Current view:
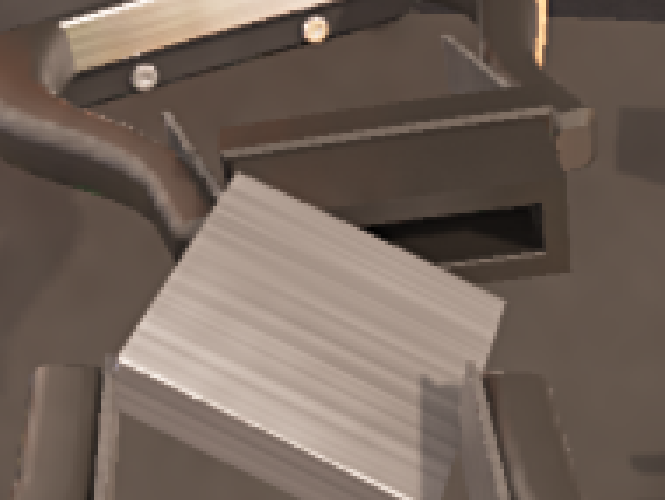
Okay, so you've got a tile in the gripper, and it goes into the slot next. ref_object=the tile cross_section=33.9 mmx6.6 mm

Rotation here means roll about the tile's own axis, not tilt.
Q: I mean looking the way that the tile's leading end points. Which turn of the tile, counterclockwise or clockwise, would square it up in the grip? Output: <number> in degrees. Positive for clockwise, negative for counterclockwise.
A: -16
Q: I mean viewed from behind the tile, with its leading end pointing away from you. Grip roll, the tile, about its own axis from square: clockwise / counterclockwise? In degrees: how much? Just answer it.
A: clockwise, 16°
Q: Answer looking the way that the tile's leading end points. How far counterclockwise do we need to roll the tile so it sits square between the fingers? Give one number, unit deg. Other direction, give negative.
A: 16
